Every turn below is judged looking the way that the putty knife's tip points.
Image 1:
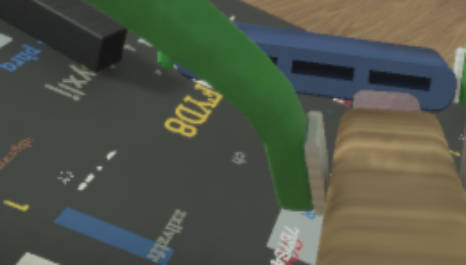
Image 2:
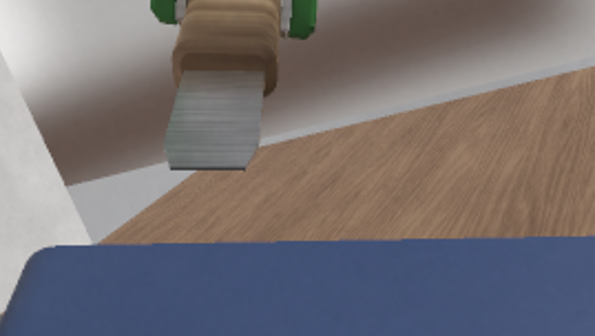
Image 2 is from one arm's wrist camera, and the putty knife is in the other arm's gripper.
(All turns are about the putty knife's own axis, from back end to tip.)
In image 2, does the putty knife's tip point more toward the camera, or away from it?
Toward
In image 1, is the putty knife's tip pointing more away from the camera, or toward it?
Away
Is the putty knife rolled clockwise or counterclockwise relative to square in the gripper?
Clockwise
